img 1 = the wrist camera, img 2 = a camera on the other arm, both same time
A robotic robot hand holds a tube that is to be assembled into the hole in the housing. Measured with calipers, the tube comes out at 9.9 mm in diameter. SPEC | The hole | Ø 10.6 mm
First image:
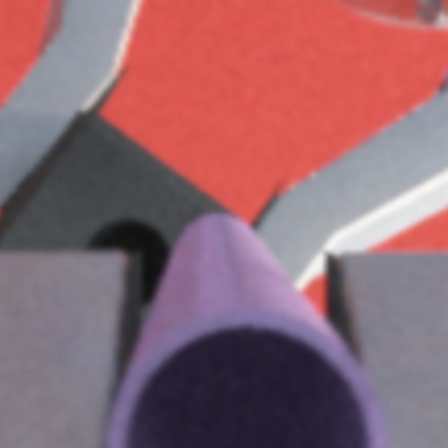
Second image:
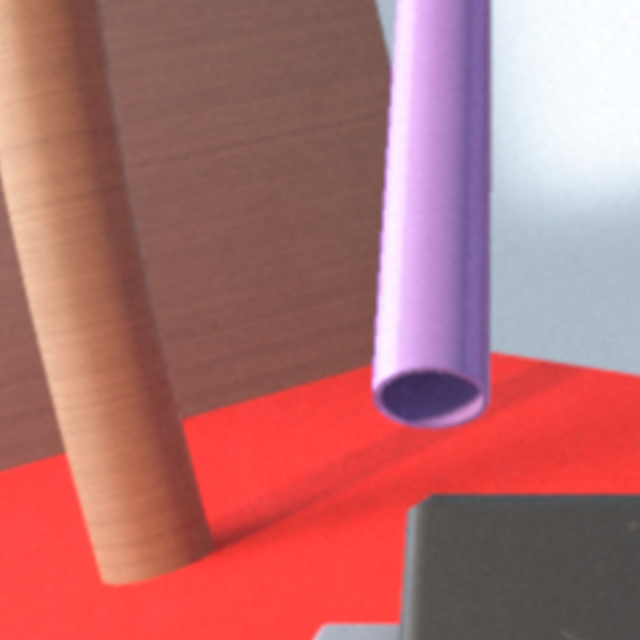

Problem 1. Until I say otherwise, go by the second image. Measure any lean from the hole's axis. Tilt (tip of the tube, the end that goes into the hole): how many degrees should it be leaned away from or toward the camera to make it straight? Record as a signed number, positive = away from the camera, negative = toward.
2°
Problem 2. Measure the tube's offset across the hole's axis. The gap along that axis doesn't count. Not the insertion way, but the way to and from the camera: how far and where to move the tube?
6 mm farther from the camera
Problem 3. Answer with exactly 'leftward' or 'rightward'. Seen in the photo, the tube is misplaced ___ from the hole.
leftward
